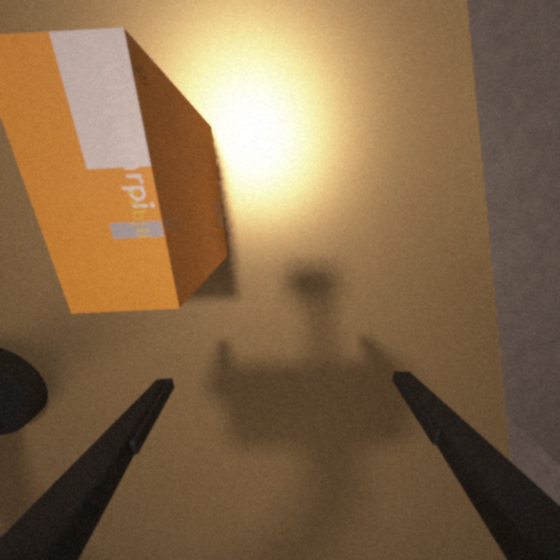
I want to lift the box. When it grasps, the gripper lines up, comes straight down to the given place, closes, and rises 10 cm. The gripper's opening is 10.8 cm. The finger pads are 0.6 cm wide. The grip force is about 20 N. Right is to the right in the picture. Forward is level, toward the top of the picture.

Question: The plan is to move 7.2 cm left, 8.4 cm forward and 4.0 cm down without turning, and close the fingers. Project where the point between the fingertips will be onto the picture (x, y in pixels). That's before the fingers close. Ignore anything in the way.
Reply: [148, 200]

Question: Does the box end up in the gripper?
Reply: Yes.

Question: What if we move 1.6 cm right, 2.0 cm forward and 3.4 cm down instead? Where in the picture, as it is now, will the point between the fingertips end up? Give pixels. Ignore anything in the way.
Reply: [309, 311]

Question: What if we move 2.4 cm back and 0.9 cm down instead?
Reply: [282, 402]

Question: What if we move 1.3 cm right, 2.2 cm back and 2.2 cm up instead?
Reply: [313, 456]

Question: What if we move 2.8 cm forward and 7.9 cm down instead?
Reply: [281, 276]
